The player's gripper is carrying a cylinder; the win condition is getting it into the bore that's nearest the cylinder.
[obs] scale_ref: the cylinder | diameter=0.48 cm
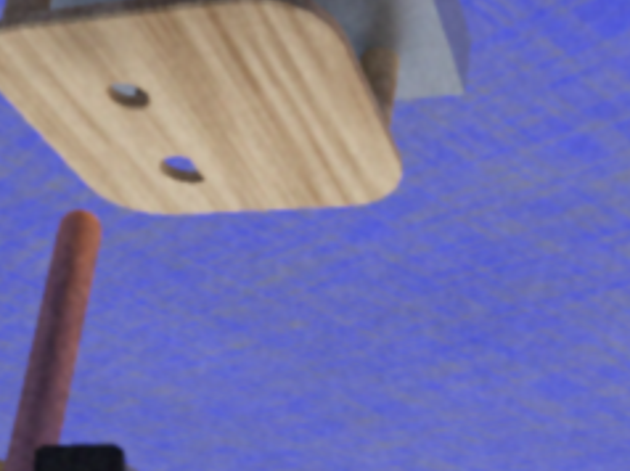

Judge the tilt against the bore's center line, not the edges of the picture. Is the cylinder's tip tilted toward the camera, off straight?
No.
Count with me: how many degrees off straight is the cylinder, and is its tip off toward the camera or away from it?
13 degrees, away from the camera.
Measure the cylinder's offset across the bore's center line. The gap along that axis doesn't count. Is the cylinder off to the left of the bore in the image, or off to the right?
It's off to the left.
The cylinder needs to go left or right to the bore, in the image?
Right
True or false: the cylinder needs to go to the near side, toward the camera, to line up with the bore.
False
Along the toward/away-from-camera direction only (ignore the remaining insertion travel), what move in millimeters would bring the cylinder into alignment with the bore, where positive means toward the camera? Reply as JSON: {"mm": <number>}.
{"mm": -3.6}
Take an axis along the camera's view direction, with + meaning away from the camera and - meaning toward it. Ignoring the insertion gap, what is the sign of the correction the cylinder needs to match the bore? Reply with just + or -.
+
